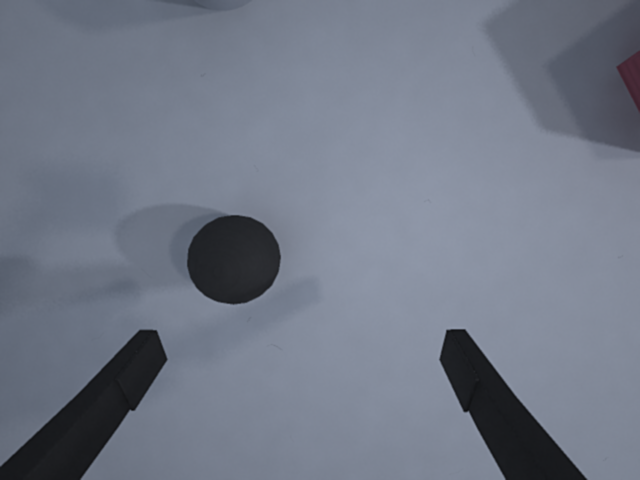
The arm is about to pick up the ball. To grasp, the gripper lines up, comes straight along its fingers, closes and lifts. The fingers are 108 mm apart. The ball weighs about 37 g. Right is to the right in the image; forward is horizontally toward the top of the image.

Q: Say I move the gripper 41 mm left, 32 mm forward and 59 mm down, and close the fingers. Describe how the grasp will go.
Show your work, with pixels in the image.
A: Open fingertips: (148, 237) and (331, 235)
Their height above the table: 15 mm
Way in: clear.
The fingers overlap it by 37 mm from their tips.
Width at the pads: 48 mm
Once gripped, the pads press on it about 10° from head-on.
Weight: about 37 g
Center of mass: (236, 259)
The pads can hold that.
Answer: It's held firmly, and lifts cleanly.

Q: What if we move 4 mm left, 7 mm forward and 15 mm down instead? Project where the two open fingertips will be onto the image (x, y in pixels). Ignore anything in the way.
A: (172, 310) and (418, 309)

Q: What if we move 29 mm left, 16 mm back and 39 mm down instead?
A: (157, 329) and (354, 329)

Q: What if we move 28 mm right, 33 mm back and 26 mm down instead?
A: (255, 374) and (470, 375)

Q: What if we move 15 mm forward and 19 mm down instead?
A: (185, 291) and (426, 289)

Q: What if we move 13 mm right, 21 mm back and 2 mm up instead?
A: (196, 396) and (473, 397)

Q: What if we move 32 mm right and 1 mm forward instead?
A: (243, 343) and (526, 343)

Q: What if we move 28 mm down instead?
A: (197, 312) and (417, 311)

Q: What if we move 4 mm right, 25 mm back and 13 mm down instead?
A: (195, 380) and (434, 380)
